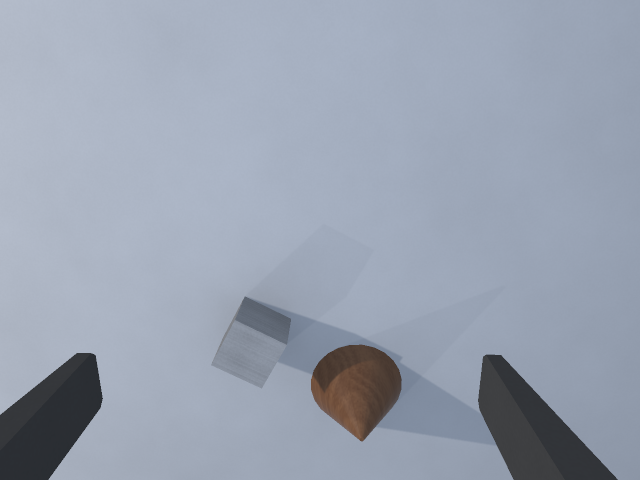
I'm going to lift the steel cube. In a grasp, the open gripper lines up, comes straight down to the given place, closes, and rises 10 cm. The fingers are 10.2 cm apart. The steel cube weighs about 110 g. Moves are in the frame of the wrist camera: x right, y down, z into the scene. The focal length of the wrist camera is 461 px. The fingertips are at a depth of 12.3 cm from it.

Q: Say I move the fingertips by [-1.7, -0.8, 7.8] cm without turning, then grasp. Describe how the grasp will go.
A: It slips out as the fingers close.

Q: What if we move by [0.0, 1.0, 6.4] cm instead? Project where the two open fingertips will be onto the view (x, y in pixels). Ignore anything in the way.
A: [174, 353] and [425, 354]

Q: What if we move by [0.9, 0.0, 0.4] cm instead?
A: [139, 373] and [508, 374]

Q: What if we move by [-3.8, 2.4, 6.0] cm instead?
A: [76, 393] and [332, 394]

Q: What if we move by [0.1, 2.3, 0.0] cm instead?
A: [102, 463] and [483, 465]

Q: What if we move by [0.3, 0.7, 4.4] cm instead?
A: [166, 360] and [447, 361]
